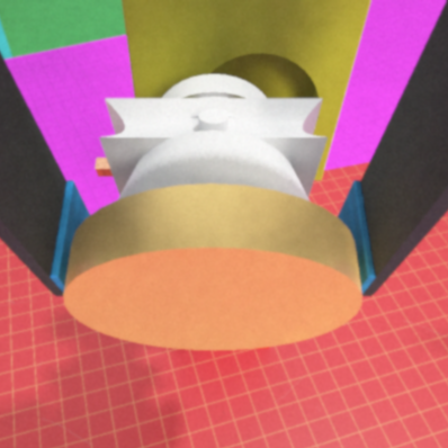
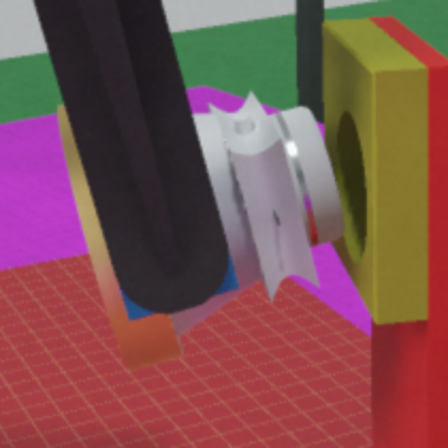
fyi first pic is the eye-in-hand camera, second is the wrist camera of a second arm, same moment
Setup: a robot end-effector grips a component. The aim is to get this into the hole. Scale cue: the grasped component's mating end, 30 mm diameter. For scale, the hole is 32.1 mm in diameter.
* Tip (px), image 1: [214, 120]
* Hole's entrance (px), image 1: [255, 115]
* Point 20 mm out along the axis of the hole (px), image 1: [259, 166]
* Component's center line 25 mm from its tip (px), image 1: [214, 205]
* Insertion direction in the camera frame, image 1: [0.00, -0.80, 0.60]
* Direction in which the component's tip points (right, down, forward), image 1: [0.00, -0.91, 0.42]
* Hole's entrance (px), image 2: [350, 186]
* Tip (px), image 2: [324, 171]
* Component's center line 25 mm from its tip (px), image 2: [213, 203]
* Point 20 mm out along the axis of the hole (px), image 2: [256, 194]
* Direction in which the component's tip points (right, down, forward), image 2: [0.95, -0.27, 0.16]
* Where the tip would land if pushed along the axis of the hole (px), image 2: [340, 170]
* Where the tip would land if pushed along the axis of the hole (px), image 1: [214, 112]

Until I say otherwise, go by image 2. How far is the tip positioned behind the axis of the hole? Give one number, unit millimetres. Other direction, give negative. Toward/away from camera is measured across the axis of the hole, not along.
10

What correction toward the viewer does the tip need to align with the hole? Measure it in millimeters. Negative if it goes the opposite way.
10

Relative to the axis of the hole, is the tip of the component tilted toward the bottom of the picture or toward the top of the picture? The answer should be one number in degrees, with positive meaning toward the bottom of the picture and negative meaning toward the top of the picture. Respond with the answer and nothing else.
-12

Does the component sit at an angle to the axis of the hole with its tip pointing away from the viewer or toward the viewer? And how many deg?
4° toward

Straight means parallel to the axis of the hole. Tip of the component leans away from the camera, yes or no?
No

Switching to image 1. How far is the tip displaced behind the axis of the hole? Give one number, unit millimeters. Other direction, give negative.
-1
